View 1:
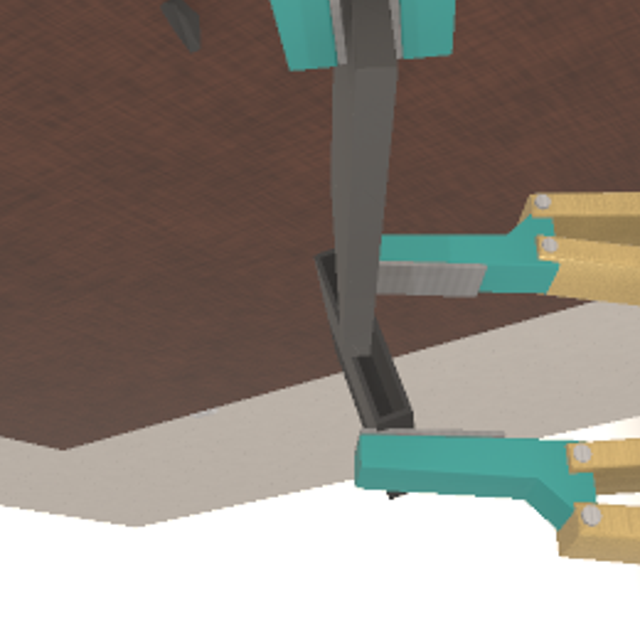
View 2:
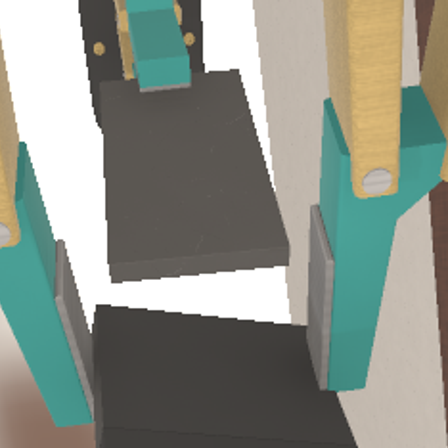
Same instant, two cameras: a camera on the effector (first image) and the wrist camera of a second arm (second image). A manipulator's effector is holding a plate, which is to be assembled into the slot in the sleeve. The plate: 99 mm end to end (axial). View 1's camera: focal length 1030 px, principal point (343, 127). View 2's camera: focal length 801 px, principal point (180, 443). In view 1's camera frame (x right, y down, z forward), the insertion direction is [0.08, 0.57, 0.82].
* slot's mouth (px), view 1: (360, 329)
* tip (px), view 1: (349, 265)
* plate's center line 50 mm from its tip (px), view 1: (355, 140)
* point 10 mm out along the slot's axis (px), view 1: (358, 313)
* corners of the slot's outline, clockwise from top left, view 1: (320, 257), (343, 249), (405, 408), (379, 417)
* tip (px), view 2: (199, 265)
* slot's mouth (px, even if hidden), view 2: (201, 332)
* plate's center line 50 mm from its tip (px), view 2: (182, 162)
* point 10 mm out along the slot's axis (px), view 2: (195, 308)
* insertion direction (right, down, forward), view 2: [0.11, 0.68, -0.72]
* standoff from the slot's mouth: 29.4 mm
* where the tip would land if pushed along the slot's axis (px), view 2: (215, 332)
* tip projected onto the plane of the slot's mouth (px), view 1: (358, 317)
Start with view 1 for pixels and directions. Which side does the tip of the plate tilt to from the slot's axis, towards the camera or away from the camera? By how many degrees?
towards, 1.3 degrees
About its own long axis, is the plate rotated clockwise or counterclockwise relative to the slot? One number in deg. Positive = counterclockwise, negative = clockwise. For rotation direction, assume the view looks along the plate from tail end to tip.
-15.3
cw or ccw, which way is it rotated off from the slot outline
cw
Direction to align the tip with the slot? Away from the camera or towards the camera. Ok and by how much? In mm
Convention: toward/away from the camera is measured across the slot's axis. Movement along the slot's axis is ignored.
towards, 3.4 mm
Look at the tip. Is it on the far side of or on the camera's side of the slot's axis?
far side
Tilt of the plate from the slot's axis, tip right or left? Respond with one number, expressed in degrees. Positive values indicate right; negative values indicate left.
-6.3
